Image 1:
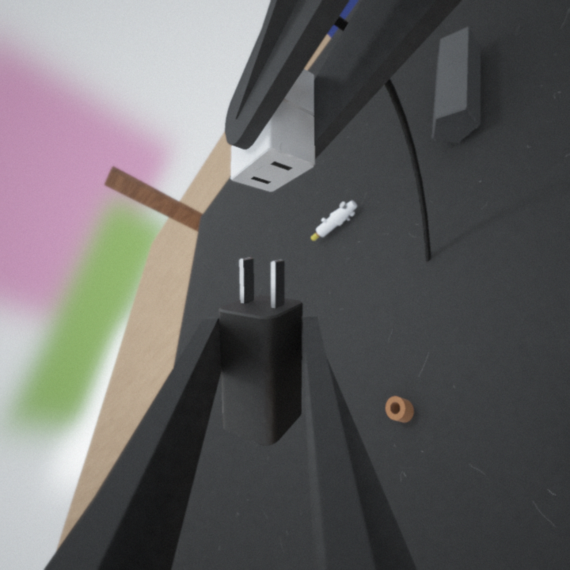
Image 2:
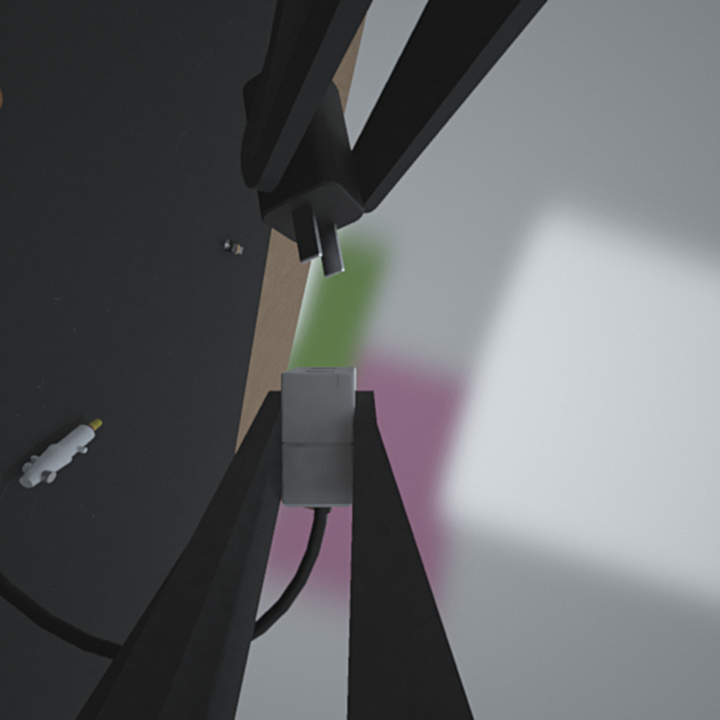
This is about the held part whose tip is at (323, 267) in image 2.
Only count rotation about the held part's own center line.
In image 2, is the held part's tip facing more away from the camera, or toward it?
Toward
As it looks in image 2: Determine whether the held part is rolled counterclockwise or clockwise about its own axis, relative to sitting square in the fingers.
Clockwise
